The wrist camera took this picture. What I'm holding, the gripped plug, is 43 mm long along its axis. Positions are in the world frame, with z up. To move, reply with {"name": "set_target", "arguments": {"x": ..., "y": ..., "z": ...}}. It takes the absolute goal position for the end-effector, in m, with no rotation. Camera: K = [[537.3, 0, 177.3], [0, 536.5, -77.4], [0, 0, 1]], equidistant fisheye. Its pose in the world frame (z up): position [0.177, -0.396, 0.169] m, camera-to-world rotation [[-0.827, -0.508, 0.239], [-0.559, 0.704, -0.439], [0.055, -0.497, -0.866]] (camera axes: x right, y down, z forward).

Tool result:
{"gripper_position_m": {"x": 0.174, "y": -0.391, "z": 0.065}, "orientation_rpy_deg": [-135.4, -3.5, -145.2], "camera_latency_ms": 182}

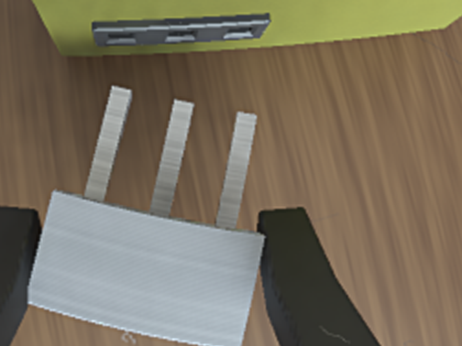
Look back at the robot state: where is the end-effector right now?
{"x": 0.174, "y": -0.391, "z": 0.065}
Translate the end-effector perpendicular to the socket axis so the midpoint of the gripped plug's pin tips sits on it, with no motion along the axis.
{"name": "set_target", "arguments": {"x": 0.174, "y": -0.391, "z": 0.064}}
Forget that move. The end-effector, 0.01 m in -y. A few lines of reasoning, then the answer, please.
Now at {"x": 0.174, "y": -0.391, "z": 0.065}
Move by {"x": 0.000, "y": -0.010, "z": 0.000}
x: 0.174 + 0.000 = 0.174
y: -0.391 - 0.010 = -0.401
z: 0.065 + 0.000 = 0.065
Answer: {"name": "set_target", "arguments": {"x": 0.174, "y": -0.401, "z": 0.065}}
